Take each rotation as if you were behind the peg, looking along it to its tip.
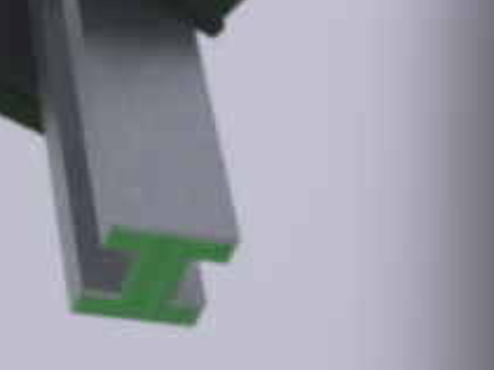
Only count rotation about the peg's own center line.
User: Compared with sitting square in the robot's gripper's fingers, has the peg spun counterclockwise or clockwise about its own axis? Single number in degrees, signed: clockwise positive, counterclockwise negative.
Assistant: 19.6
